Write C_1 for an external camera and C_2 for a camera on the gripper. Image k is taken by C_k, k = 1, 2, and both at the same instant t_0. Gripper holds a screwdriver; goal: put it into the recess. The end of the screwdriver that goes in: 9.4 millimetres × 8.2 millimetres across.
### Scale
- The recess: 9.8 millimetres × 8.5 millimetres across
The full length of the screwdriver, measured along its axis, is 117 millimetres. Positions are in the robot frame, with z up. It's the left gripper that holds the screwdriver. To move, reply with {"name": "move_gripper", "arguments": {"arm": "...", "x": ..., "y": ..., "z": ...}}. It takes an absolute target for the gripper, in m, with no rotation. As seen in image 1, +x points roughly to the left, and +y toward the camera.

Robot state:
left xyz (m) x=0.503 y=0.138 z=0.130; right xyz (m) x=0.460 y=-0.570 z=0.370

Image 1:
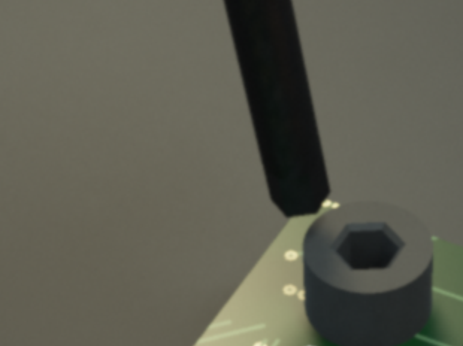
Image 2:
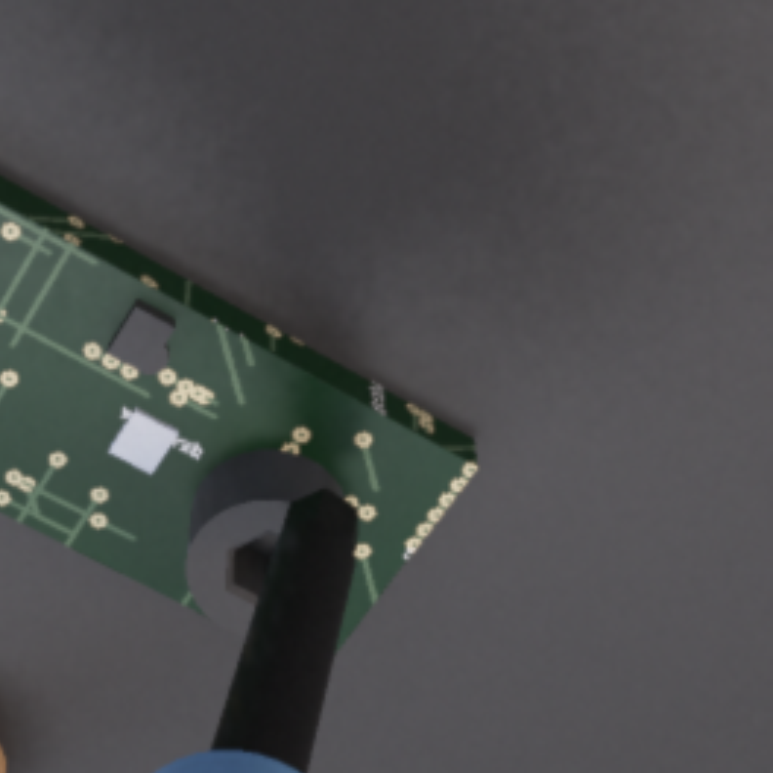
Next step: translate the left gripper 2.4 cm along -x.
{"name": "move_gripper", "arguments": {"arm": "left", "x": 0.479, "y": 0.138, "z": 0.130}}
